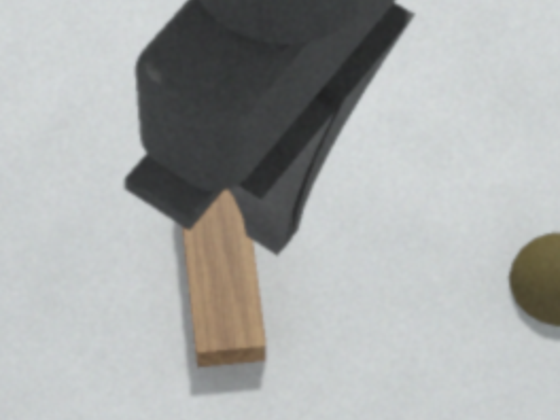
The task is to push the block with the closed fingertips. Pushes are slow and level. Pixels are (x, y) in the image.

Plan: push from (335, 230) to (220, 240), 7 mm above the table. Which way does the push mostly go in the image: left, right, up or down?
left

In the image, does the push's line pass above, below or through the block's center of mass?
Above it

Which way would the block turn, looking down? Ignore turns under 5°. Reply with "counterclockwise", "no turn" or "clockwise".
counterclockwise
